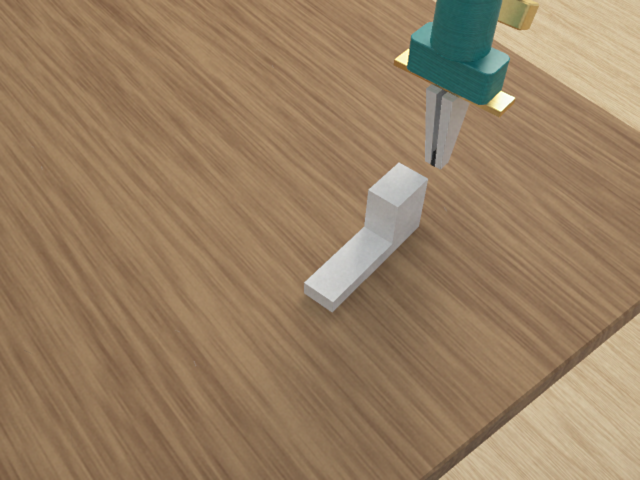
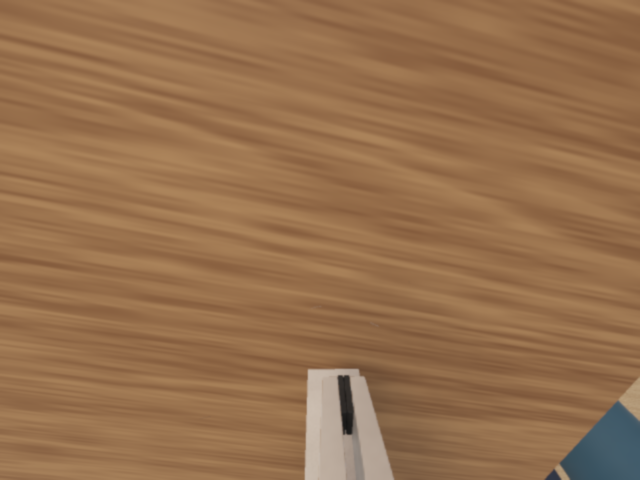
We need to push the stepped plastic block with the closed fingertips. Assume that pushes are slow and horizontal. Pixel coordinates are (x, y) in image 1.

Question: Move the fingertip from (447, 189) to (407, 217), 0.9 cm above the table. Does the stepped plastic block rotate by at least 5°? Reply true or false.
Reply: false
